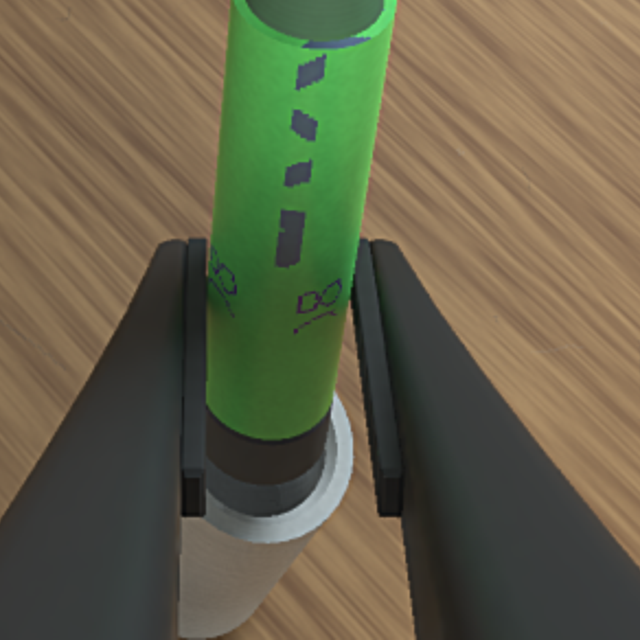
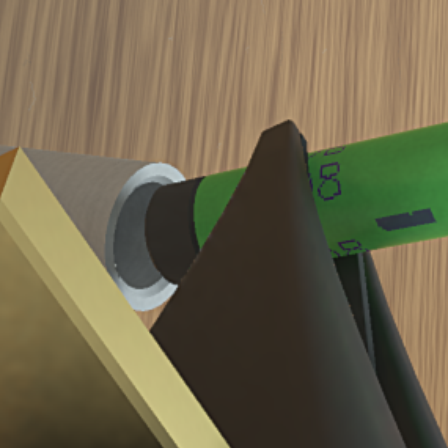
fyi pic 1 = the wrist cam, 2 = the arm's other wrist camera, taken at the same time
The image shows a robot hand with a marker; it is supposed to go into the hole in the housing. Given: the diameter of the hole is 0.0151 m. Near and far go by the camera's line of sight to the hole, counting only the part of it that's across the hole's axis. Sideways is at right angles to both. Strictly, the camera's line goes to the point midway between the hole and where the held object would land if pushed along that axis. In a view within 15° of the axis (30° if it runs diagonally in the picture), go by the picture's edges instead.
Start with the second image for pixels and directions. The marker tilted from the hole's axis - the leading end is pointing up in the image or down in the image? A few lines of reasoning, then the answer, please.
Leading end at (167, 235)
30 mm back along its center line: (355, 197)
If it were straight, that would be at (346, 263)
The difference has a component of 67.2 px up in the image
At about 7.9 px/mm, that's 67.2 / 7.9 = 8.5 mm
Its rear end leans asin(8.5 / 30) = 16° that way, so its leading end points down in the image
Answer: down
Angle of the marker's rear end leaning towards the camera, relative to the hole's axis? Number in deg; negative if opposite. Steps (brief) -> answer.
If it were straight, the marker would be seen about 52° from end-on
It's seen about 58° from end-on
Its rear end leans 58 - 52 = 6° farther from the camera, so its leading end points closer to the camera
Answer: -6
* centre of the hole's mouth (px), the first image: (260, 440)
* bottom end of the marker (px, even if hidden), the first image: (261, 430)
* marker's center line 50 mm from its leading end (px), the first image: (302, 90)
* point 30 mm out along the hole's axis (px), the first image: (323, 335)
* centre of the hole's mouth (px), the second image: (152, 235)
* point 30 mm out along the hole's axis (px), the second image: (327, 263)
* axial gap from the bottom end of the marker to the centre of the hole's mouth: 3.0 mm
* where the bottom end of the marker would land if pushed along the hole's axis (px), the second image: (151, 232)
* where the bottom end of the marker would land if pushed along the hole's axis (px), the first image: (255, 439)
